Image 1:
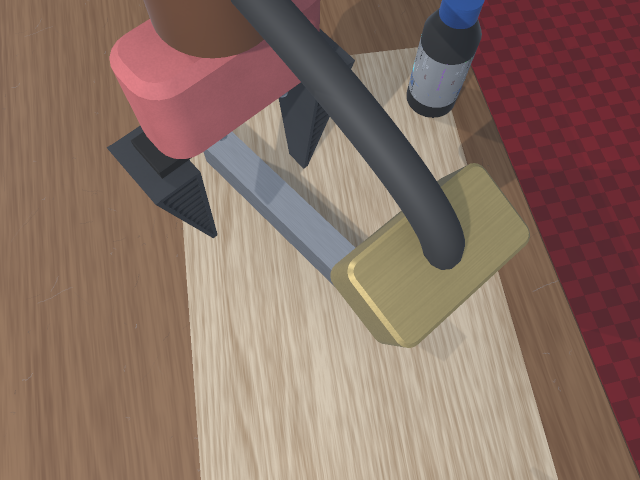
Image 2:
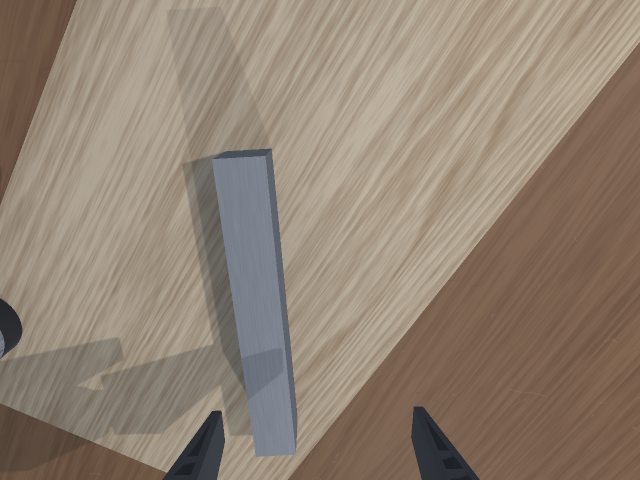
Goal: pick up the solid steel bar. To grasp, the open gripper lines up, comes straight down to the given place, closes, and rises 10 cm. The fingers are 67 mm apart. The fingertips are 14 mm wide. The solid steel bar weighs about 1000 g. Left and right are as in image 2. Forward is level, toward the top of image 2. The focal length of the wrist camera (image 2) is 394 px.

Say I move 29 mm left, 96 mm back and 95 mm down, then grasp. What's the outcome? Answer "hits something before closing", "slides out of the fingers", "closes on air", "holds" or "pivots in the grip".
pivots in the grip
